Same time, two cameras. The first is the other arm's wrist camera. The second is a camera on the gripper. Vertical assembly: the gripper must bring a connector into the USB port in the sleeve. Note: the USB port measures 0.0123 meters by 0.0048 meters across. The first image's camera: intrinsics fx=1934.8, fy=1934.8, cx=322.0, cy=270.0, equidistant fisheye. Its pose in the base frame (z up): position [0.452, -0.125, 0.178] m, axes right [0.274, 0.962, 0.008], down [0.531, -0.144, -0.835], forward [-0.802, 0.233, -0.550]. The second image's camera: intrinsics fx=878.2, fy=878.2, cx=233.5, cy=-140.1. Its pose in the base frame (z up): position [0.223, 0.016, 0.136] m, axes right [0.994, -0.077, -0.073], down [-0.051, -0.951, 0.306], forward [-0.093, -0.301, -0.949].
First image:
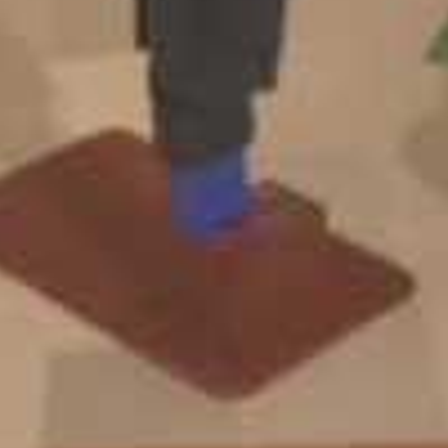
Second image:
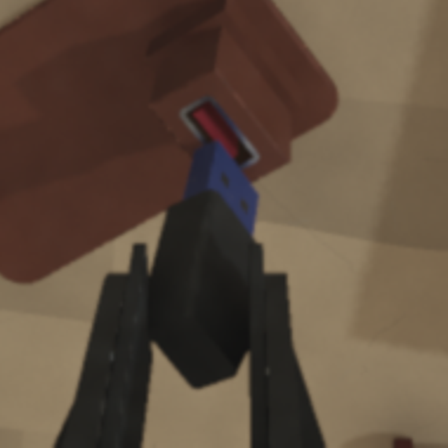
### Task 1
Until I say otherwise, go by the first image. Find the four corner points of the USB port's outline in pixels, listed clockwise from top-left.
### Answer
(212, 222), (269, 192), (291, 203), (234, 234)
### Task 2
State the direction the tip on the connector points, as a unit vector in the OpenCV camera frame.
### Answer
[0.06, 0.86, 0.51]
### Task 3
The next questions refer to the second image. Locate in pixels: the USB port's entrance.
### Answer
(219, 135)
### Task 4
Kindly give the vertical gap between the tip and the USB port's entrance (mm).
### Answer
0.3 mm
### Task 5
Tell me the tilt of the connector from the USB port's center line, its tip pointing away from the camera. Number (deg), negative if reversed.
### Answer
-3
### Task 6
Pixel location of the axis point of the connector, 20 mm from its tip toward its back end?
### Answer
(207, 274)
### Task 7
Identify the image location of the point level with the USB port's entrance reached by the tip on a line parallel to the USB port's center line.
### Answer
(227, 170)
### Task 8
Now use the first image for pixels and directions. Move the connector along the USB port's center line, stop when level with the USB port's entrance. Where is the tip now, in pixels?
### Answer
(212, 221)
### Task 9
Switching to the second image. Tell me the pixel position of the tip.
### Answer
(227, 172)
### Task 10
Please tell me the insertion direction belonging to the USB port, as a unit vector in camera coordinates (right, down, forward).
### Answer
[0.07, -0.31, 0.95]
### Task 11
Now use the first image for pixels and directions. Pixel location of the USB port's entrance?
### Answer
(252, 213)
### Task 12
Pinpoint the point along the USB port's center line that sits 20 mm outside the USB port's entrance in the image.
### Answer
(250, 98)
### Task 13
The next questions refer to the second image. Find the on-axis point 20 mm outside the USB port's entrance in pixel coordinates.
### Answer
(206, 227)
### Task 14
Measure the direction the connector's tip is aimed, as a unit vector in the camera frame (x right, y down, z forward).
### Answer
[0.12, -0.36, 0.93]
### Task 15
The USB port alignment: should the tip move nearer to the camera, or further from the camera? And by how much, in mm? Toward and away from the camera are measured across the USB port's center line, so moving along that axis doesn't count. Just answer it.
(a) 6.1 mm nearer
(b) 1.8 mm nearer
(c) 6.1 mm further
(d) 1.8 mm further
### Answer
a
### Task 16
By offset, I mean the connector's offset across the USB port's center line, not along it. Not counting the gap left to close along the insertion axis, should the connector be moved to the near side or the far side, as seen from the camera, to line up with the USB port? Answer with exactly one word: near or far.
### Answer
near
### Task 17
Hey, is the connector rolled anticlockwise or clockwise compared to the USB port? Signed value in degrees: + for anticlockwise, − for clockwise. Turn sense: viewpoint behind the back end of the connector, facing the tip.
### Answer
-3
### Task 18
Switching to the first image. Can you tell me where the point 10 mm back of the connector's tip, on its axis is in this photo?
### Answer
(207, 161)
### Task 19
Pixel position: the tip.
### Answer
(212, 219)
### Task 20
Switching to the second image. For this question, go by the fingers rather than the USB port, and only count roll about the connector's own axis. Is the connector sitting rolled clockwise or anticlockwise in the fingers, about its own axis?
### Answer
Anticlockwise
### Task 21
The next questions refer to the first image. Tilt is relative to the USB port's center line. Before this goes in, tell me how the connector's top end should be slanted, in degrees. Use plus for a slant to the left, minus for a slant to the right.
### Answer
-4°
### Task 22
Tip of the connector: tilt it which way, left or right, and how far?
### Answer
4° to the left
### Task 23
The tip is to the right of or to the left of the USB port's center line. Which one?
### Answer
Left
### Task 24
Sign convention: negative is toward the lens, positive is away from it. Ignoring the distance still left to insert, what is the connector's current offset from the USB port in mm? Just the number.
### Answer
-2.1
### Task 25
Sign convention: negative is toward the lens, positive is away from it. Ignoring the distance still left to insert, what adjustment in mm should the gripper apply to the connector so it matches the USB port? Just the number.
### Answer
2.1
